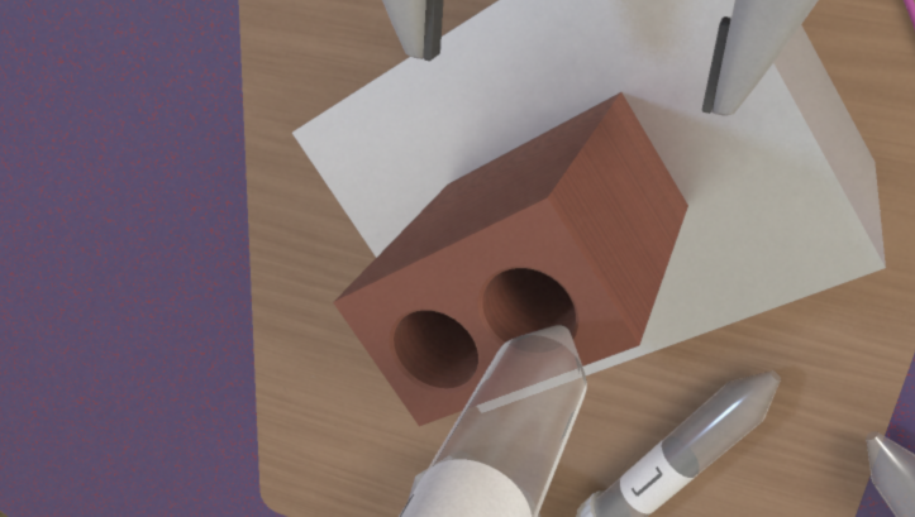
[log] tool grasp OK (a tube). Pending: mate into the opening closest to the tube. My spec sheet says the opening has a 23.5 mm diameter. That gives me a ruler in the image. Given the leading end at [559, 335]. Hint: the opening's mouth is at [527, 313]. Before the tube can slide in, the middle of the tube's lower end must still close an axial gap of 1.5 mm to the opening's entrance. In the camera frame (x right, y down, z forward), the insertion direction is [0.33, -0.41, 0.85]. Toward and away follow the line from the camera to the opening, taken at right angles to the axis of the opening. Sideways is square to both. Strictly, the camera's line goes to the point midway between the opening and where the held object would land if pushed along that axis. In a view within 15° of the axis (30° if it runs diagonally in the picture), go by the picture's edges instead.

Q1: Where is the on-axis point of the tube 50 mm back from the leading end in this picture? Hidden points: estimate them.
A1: [496, 463]
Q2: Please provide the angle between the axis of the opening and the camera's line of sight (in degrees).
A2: 35°
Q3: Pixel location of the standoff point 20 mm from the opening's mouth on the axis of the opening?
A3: [501, 358]
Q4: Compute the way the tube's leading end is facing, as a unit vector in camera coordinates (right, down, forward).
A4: [0.31, -0.37, 0.87]
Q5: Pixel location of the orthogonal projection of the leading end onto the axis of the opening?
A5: [525, 316]
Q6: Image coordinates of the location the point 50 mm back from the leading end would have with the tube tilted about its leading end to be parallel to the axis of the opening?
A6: [491, 471]
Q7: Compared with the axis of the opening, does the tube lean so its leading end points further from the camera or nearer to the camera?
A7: further
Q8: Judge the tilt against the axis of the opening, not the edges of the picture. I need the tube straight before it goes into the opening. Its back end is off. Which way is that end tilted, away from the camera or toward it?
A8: Toward the camera.
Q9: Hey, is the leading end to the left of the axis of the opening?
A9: no
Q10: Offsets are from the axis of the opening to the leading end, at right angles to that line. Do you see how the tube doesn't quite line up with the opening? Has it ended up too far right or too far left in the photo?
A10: It's ended up too far right.
